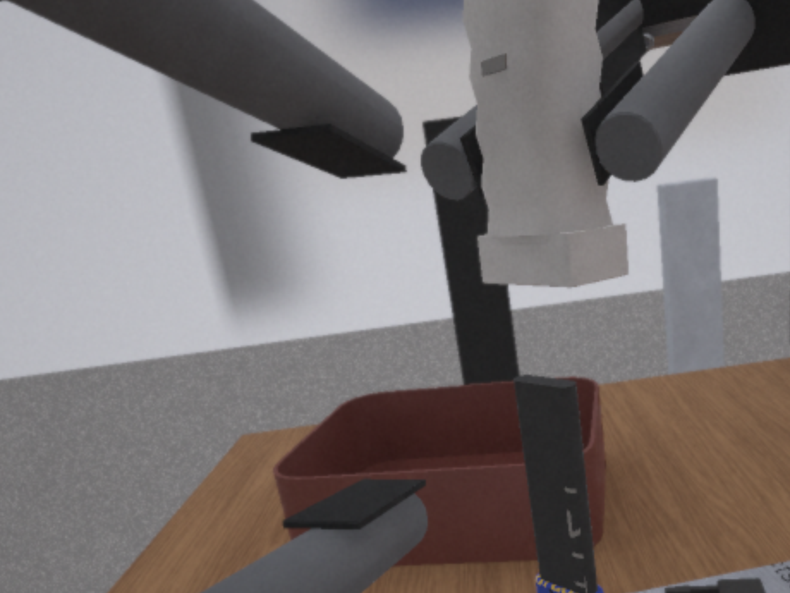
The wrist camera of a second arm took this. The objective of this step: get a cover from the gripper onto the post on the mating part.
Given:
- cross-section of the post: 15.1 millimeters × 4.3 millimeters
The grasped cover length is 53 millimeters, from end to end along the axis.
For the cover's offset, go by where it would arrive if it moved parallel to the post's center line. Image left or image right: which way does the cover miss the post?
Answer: Image right

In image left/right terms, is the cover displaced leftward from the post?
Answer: No

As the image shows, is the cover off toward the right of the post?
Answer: Yes

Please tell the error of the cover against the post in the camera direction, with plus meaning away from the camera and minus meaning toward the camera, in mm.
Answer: +6 mm

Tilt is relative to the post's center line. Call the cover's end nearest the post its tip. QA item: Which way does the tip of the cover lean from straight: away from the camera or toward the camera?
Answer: The tip leans 2.0° toward the camera.
